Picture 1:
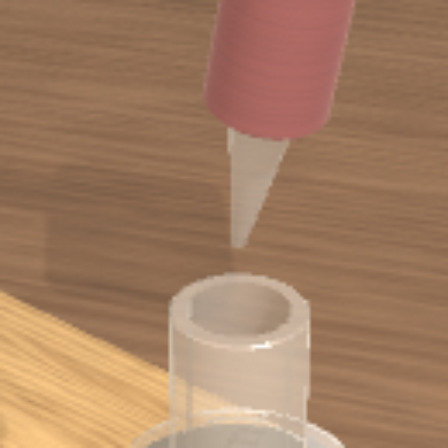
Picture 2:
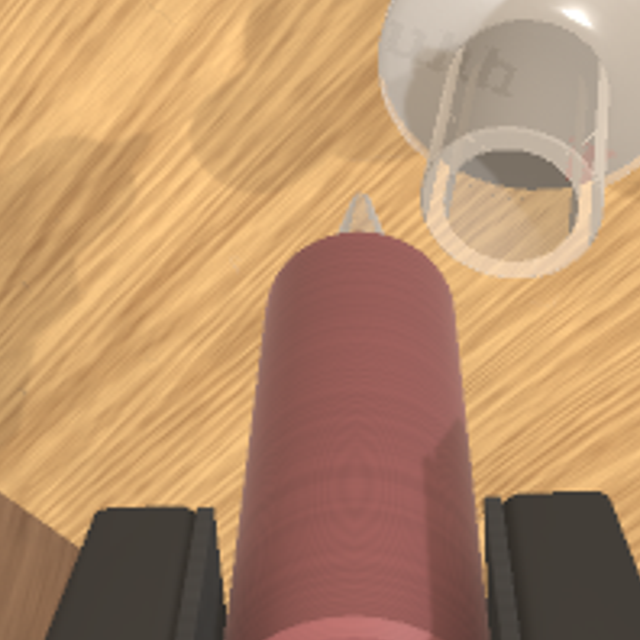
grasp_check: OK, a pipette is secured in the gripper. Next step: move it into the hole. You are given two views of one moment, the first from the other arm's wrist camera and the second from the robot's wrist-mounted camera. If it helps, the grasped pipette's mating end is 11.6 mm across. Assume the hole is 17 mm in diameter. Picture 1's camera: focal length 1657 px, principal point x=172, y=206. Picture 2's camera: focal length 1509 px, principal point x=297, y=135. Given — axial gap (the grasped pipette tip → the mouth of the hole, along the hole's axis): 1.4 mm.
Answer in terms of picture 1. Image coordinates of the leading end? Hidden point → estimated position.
x=237, y=244

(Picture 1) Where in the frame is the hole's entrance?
x=239, y=308

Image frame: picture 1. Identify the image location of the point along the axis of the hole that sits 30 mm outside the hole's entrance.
x=241, y=142

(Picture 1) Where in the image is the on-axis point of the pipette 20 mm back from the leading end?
x=256, y=150

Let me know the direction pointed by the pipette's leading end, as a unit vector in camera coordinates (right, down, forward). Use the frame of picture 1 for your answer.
[-0.13, 0.79, 0.60]

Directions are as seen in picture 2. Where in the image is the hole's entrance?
x=510, y=206

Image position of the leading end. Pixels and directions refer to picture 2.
x=361, y=200

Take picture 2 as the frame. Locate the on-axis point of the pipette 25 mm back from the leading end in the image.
x=360, y=295

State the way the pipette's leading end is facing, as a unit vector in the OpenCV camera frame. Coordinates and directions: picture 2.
[0.04, -0.39, 0.92]

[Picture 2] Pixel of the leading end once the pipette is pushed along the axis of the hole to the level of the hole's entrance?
x=362, y=194

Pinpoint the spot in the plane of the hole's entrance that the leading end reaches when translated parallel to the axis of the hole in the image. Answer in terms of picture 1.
x=237, y=251

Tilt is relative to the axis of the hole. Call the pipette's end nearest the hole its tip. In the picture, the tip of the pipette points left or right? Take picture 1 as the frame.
left

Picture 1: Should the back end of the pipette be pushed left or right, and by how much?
Left, 9°

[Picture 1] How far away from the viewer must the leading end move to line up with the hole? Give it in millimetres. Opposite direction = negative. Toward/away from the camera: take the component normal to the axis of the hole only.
-19

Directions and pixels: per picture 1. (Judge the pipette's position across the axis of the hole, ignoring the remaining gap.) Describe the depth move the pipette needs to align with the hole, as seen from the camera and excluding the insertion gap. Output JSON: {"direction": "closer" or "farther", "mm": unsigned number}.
{"direction": "closer", "mm": 19}

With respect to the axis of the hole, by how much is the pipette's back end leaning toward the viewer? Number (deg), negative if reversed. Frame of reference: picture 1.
+9

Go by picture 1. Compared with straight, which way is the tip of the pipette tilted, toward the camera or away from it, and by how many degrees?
Away from the camera, 9°

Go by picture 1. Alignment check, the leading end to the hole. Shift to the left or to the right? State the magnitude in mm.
0 mm

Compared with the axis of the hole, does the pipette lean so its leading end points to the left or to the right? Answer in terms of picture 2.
left

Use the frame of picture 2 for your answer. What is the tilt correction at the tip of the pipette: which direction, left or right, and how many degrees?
Right, 8°
